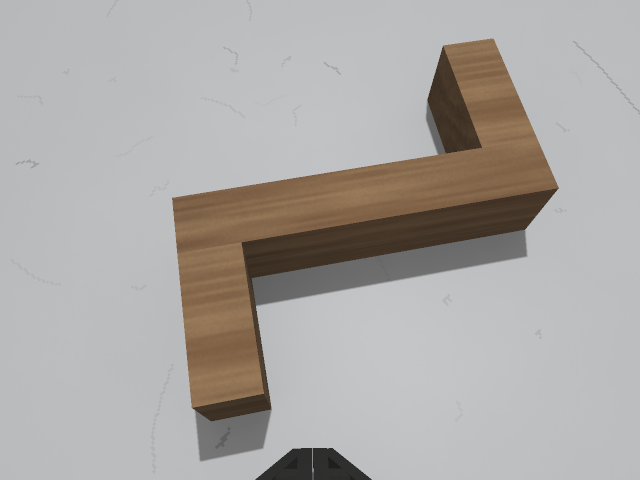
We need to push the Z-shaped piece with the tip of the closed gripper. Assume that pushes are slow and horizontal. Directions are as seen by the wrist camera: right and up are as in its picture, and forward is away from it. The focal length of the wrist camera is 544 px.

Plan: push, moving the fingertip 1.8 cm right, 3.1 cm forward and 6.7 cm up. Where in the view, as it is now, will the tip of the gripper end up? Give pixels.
[374, 198]

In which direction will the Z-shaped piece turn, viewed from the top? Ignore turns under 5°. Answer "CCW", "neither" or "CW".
neither

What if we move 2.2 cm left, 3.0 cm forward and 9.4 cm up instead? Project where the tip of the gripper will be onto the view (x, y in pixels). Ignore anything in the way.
[242, 109]

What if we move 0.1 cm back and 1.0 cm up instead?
[313, 424]

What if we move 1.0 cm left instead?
[273, 463]

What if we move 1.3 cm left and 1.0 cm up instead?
[261, 421]

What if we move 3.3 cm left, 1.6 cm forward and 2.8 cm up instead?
[193, 337]
